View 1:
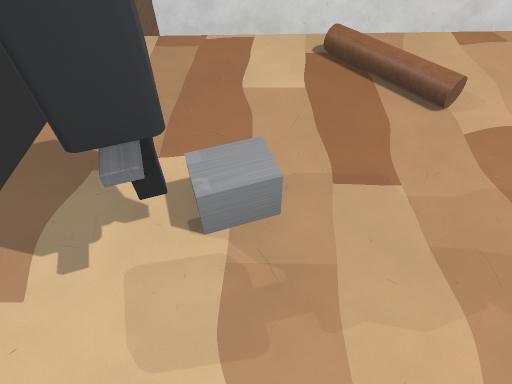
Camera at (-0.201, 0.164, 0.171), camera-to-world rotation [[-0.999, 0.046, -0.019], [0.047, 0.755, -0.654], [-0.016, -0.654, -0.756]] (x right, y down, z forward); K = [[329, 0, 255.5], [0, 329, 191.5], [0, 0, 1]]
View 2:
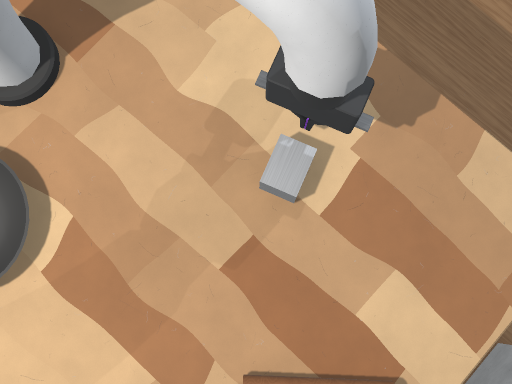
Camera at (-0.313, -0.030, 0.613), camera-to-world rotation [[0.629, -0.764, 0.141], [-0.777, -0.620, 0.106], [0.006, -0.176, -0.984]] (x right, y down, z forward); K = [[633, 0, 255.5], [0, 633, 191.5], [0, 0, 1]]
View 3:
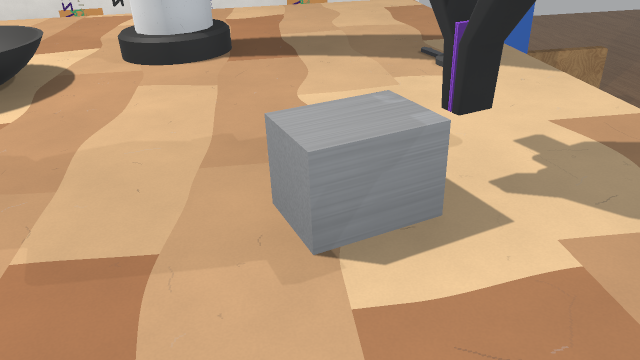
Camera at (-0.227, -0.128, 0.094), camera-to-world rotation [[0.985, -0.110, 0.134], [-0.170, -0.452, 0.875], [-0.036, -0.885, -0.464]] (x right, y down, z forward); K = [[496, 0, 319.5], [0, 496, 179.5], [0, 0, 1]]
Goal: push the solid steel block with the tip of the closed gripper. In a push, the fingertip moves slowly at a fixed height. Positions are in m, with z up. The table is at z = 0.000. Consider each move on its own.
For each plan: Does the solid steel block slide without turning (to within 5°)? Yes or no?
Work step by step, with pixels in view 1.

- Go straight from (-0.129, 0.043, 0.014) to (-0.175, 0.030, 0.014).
Center of mass: (233, 184)
Path: (129, 217) to (208, 197)
Looking along the push, its line passes 0.002 m right of the center of mass.
That leaves almost no lever to turn it.
Answer: Yes

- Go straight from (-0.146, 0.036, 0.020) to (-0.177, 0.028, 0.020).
Center of mass: (233, 184)
Path: (157, 200) to (210, 187)
The line of the push goes through the center of mass.
That leaves almost no lever to turn it.
Answer: Yes

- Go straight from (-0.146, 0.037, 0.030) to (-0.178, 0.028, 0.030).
Center of mass: (233, 184)
Path: (152, 190) to (209, 176)
The line of the push goes through the center of mass.
That leaves almost no lever to turn it.
Answer: Yes
